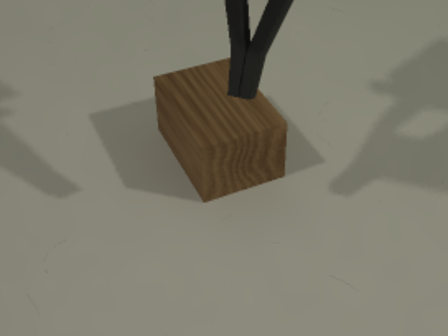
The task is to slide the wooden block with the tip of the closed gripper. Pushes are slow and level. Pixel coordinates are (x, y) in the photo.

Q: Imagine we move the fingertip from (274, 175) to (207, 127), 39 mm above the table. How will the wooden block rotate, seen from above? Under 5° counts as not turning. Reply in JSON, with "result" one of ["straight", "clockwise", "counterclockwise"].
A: {"result": "clockwise"}
